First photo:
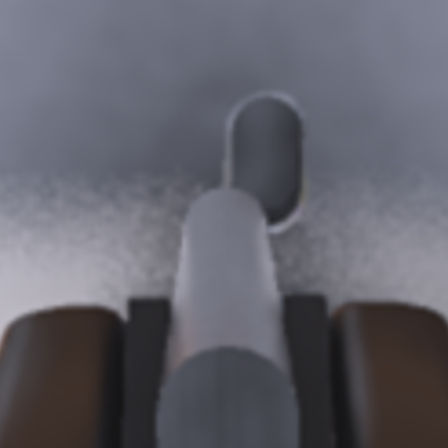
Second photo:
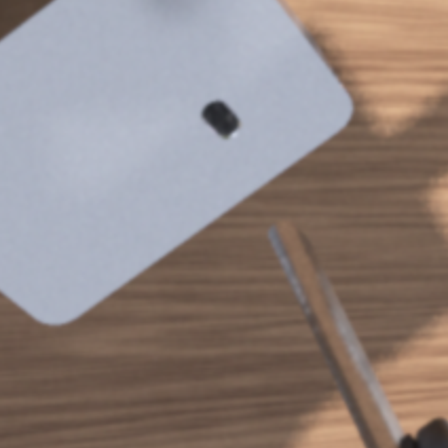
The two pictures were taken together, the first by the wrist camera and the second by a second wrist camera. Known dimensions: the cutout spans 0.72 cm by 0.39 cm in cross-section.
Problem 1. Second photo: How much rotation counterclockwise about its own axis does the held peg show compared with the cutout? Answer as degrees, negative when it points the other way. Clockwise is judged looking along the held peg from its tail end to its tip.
3

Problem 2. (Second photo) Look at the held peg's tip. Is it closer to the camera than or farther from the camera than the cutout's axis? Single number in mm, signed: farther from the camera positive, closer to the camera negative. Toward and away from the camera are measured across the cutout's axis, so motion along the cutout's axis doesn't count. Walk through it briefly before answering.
Tip at (288, 238), cutout at (221, 120)
Gap along the axis ≈ 34.2 mm
Pushed straight in, it lands at (223, 100)
Its miss has a component of 17.0 px closer to the camera
Scale that way ≈ 5.34 px/mm
Offset = 17.0 / 5.34 = 3.2 mm
Answer: -3.2

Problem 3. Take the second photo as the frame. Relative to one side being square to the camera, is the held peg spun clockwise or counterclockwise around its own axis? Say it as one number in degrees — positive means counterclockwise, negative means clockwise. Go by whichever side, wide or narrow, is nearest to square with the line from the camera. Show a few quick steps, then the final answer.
Across its tip, its midline runs from (277, 246) to (300, 230)
Square to the camera, that would run from (276, 244) to (301, 232)
So it's rolled about 15° counterclockwise
Answer: 15
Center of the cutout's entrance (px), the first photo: (266, 162)
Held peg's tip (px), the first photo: (225, 264)
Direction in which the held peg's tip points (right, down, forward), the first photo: [0.05, -0.13, 0.99]
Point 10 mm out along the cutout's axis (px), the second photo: (238, 156)
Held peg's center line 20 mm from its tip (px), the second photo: (337, 340)
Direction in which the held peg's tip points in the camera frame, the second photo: [-0.30, -0.60, 0.74]
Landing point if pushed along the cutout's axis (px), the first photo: (225, 211)

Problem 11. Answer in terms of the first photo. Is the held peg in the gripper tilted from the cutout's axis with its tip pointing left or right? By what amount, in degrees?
0°
